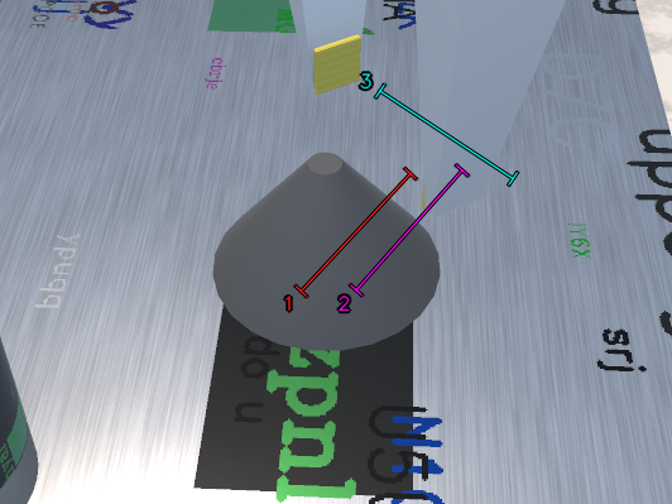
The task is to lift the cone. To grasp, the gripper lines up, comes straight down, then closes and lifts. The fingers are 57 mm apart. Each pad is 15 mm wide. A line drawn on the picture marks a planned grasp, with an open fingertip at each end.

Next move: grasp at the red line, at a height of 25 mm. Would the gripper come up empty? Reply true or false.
true
